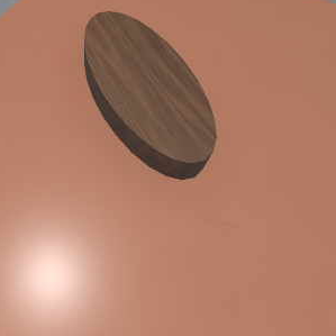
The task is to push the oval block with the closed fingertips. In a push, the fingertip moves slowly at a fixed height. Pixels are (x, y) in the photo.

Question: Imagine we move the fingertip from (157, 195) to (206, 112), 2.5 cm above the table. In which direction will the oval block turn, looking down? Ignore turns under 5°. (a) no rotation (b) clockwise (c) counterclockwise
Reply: c
